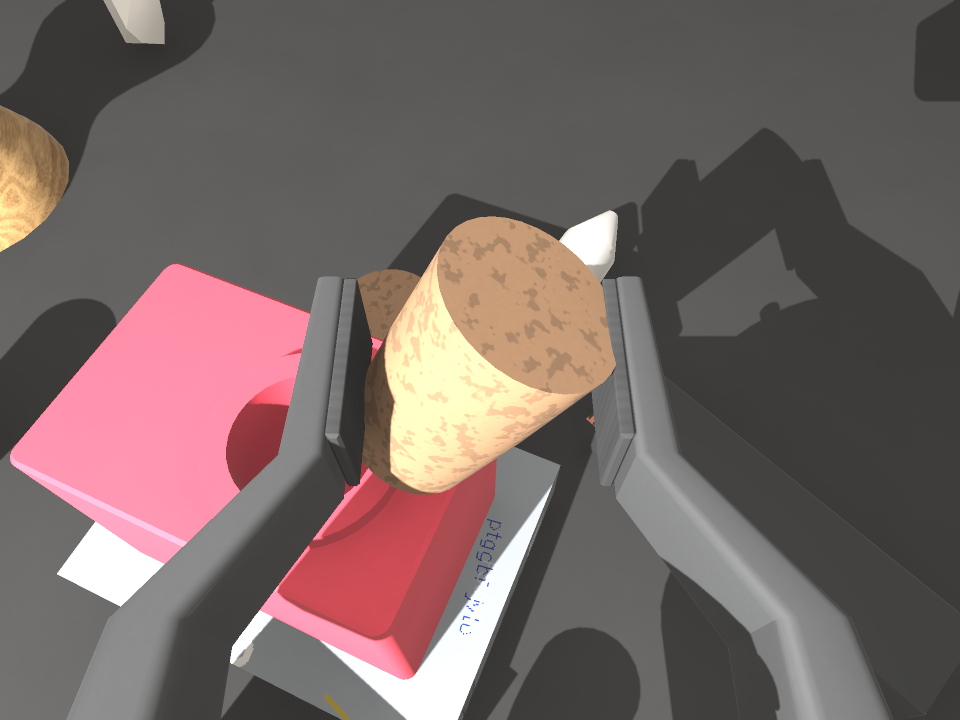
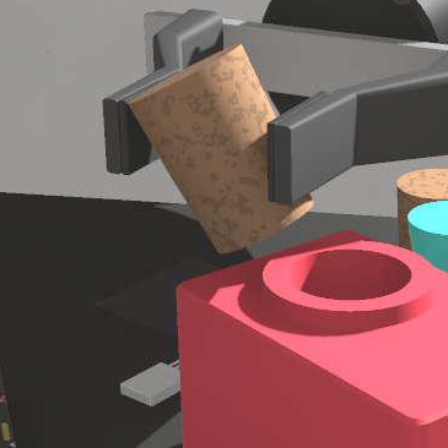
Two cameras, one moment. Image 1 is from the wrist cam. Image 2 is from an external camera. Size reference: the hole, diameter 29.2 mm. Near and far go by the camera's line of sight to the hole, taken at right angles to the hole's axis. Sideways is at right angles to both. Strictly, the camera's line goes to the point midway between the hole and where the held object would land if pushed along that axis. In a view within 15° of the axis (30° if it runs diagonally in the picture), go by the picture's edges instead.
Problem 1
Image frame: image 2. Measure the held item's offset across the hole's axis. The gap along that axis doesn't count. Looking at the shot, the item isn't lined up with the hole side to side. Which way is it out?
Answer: Left
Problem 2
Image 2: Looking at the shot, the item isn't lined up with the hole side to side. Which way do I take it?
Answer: Right
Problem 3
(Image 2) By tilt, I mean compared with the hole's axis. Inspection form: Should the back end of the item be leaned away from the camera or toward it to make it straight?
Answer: The back end should be leaned 11° toward the camera.
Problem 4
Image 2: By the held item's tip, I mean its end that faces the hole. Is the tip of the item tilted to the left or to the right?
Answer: The tip is tilted to the right.
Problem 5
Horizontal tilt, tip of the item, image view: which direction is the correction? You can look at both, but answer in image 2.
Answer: Left
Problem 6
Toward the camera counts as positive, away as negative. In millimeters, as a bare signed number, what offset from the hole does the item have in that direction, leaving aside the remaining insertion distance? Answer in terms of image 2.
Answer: -11.3
